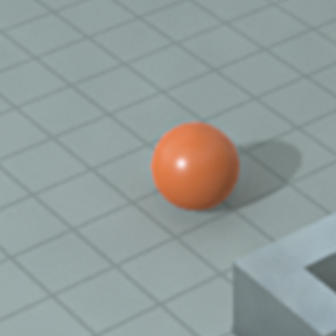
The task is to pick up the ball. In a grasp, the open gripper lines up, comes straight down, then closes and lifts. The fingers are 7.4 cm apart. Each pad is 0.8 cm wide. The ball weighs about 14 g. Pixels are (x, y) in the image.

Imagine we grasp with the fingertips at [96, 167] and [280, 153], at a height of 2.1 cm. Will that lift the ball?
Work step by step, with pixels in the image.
Way in: clear.
The fingers overlap it by 1.5 cm from their tips.
Width at the pads: 3.3 cm
Once gripped, the pads press on it about 10° from head-on.
Weight: about 14 g
Center of mass: [195, 166], 0.0 cm horizontally from the middle of where it's gripped
The pads can hold that.
Answer: Yes.
